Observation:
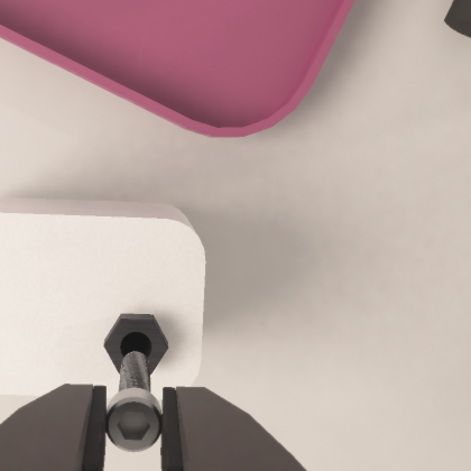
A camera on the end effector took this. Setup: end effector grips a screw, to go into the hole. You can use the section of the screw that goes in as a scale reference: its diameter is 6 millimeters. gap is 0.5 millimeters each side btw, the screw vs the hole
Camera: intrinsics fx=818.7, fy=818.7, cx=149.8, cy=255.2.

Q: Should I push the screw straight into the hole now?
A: Yes. It's lined up and straight, so push it straight in.
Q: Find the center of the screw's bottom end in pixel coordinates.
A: (135, 365)
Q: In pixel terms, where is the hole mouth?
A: (136, 347)
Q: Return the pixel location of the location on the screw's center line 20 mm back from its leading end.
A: (134, 394)
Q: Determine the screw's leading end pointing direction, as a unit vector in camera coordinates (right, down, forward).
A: [-0.01, -0.13, 0.99]
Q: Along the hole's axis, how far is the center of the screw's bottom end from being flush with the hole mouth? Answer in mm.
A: Can't tell exactly when looking along the axis: about 6 to 25 mm. A look from the side would settle it.
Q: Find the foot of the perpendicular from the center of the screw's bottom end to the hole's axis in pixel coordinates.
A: (135, 365)
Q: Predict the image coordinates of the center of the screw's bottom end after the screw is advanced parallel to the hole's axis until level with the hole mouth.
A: (136, 347)
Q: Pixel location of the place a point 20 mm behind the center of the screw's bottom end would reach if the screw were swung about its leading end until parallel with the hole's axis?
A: (134, 394)
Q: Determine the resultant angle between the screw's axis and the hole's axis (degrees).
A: 0°
